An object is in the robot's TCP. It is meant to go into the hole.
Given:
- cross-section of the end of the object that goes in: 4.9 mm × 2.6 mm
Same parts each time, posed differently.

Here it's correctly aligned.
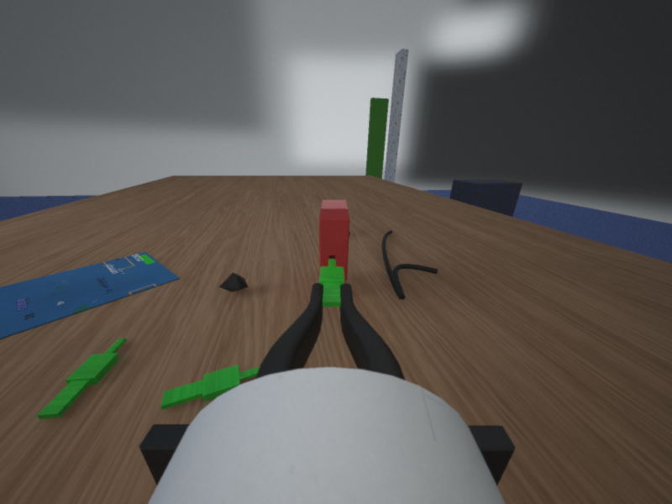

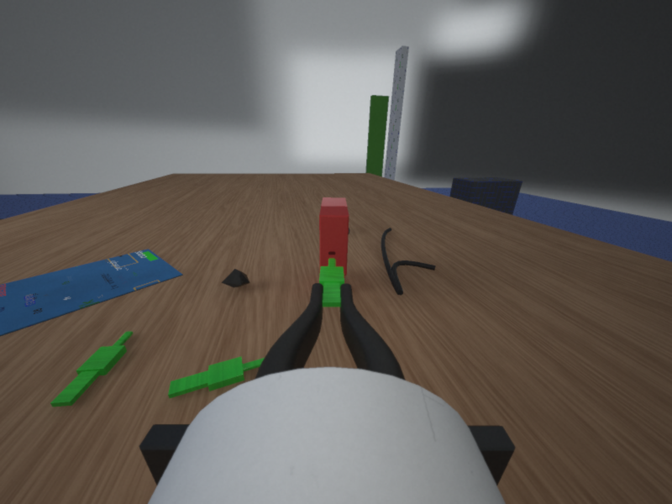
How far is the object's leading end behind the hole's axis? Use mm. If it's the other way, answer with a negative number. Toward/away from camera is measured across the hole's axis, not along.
0.1
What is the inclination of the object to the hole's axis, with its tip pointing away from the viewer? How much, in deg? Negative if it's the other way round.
0
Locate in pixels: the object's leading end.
(331, 260)
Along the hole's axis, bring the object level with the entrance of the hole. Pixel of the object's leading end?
(332, 253)

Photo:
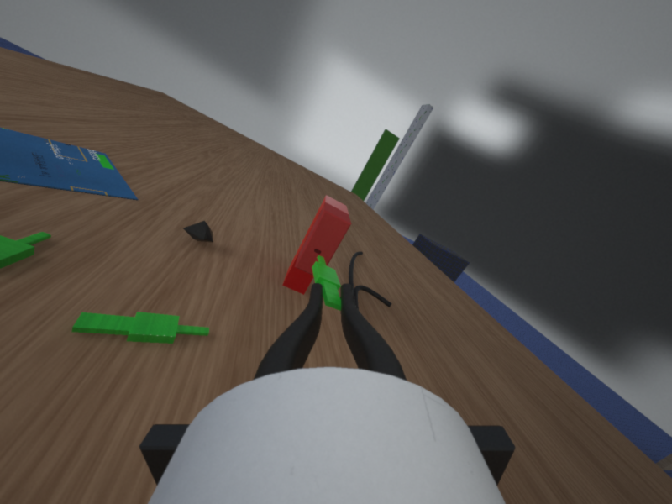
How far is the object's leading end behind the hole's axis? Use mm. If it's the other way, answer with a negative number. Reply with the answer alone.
2.1
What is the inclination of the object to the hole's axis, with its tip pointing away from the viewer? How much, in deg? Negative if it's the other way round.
-3
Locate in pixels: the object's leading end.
(320, 257)
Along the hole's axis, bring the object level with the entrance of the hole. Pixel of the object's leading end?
(320, 254)

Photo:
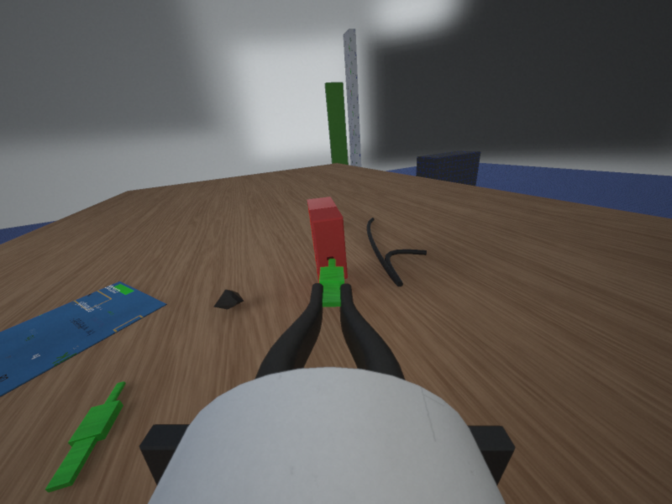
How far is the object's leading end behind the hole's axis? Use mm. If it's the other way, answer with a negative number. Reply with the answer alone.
0.8
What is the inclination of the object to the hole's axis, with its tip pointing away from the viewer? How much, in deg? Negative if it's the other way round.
4
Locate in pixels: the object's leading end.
(332, 260)
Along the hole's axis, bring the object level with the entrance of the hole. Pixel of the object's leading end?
(331, 259)

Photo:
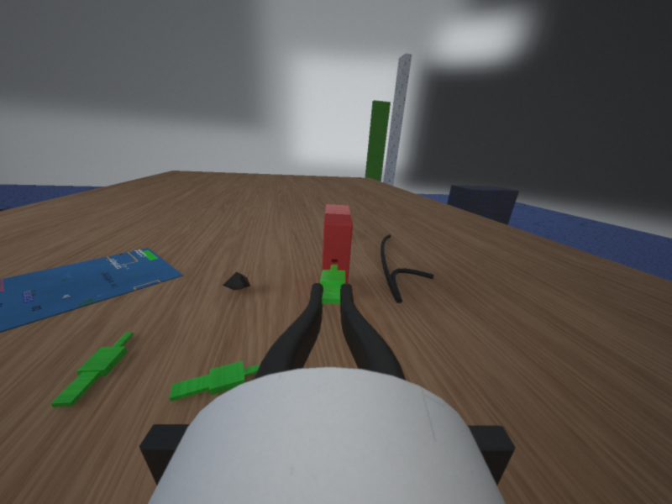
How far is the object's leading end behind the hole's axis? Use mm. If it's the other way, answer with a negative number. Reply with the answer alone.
-1.2
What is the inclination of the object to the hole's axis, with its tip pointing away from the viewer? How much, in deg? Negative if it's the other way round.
7
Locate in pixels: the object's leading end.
(334, 266)
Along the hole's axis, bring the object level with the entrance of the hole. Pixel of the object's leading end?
(334, 259)

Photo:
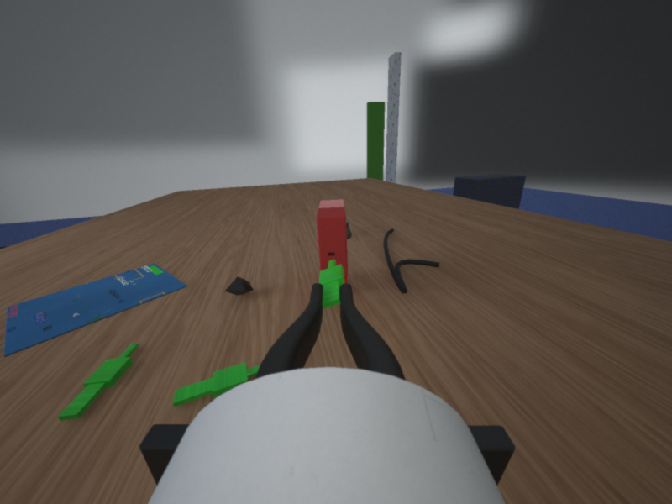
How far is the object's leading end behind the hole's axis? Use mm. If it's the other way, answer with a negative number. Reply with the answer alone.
1.3
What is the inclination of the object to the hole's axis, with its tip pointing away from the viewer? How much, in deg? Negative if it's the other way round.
0
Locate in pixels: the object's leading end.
(332, 261)
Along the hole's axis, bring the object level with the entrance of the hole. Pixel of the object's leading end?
(332, 255)
